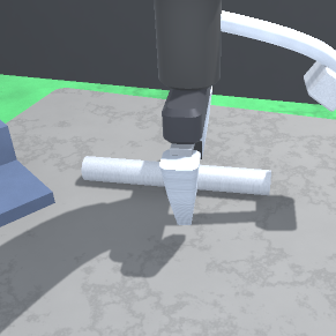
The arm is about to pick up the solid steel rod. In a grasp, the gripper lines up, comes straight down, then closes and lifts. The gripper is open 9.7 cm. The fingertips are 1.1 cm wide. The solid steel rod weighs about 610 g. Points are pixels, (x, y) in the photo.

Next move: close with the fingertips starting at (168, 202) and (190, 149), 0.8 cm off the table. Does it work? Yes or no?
Yes
